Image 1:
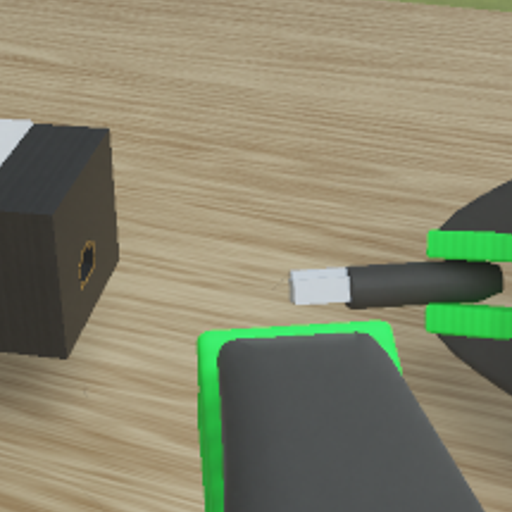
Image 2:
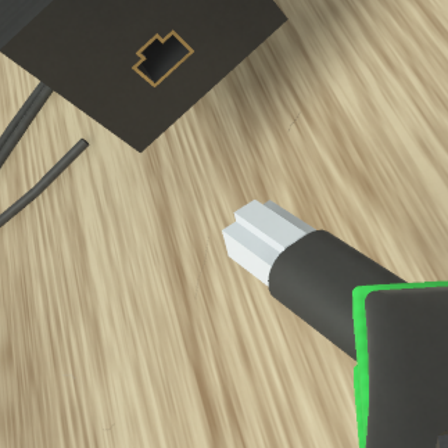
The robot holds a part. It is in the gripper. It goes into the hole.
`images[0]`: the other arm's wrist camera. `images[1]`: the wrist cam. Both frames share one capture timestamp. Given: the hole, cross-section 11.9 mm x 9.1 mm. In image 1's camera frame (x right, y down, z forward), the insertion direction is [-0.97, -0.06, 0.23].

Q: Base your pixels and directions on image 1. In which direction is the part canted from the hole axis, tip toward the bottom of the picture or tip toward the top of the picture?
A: down
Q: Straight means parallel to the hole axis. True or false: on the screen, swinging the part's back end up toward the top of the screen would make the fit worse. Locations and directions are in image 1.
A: True
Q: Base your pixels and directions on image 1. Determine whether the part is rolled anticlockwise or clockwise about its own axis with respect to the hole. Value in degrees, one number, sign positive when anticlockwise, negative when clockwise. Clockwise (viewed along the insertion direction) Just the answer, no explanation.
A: -30
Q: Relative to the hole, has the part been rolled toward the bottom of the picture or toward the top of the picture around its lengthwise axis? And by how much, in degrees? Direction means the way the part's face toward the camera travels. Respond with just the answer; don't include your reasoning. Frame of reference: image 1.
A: up, 30 deg
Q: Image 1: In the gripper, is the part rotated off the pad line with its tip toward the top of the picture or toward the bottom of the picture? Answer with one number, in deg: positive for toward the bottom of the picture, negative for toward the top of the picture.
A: 6
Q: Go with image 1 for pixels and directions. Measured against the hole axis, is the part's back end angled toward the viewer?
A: no
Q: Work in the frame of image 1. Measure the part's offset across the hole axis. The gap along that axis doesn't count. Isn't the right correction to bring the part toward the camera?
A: No
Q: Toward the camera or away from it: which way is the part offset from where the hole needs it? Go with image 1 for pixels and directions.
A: Toward
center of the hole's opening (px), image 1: (87,264)
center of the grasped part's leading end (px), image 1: (291,291)
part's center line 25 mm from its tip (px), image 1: (383,285)
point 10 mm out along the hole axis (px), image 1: (120,268)
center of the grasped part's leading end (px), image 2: (248,227)
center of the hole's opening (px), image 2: (163,59)
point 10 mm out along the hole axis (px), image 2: (178,80)
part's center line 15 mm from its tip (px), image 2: (299,263)
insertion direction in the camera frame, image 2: [-0.50, -0.61, 0.61]
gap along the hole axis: 60 mm
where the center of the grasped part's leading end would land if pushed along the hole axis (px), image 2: (146,71)
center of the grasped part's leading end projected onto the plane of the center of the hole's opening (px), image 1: (81,271)
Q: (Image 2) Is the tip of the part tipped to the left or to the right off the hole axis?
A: left
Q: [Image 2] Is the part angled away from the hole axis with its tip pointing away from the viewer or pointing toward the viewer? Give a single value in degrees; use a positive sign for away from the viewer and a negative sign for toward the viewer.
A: 3
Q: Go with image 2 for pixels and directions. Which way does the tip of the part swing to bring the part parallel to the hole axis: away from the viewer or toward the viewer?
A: toward
